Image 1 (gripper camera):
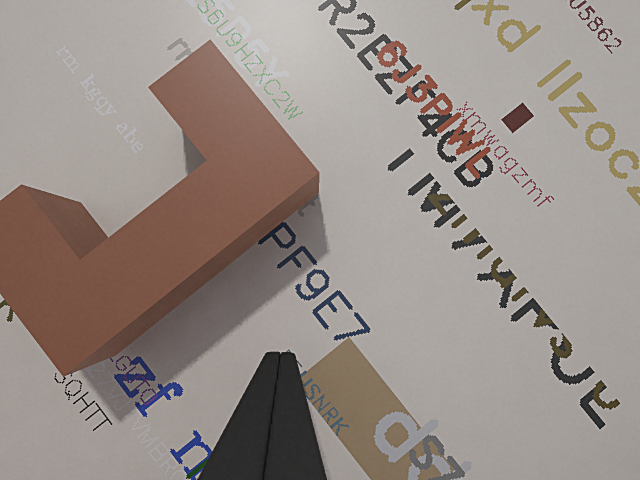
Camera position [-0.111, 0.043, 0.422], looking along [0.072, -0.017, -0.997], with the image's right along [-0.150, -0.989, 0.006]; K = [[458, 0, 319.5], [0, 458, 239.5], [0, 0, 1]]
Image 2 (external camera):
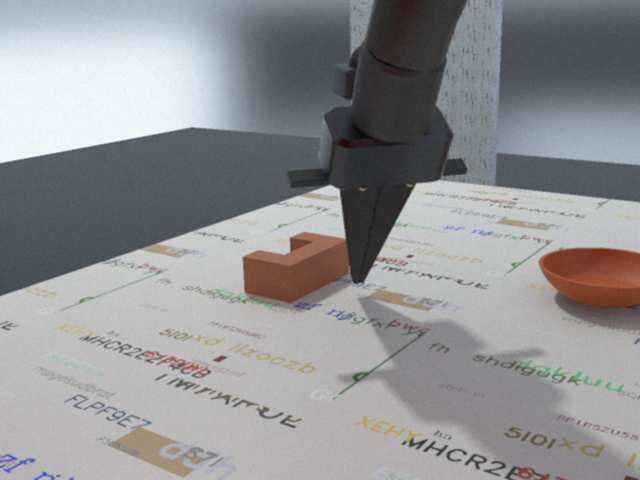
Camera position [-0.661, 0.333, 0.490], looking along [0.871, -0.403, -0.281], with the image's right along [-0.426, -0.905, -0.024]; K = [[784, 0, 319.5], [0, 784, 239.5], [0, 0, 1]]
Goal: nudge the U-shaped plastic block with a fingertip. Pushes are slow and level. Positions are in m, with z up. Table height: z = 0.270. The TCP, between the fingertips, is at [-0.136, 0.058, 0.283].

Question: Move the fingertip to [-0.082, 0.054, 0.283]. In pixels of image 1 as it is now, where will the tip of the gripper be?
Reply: [269, 185]

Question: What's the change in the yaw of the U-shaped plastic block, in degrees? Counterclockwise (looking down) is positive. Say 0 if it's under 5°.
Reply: 14
